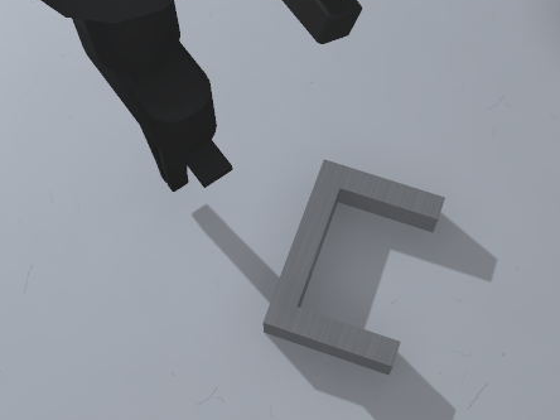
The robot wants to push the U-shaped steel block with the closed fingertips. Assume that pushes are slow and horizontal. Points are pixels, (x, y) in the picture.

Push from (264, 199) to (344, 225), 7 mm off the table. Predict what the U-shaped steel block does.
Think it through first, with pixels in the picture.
In the picture, it goes mostly right.
The center of mass is at (338, 258).
The push's line passes above the center of mass.
Pushing right, above the center of mass, turns it clockwise.
Answer: It slides, and turns clockwise by about 20° (seen from above).
